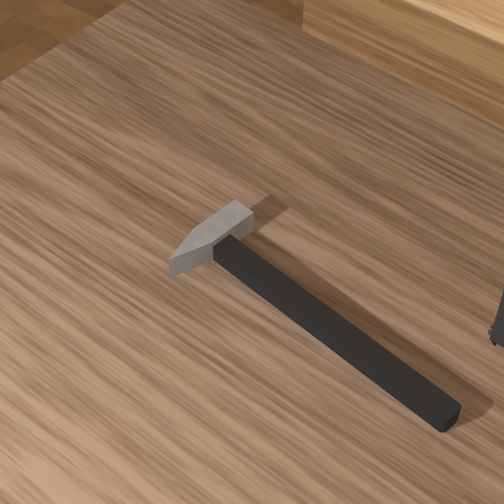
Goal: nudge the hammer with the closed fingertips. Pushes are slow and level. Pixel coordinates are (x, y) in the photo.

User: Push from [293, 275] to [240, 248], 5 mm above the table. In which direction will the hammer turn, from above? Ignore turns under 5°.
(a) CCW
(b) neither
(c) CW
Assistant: b
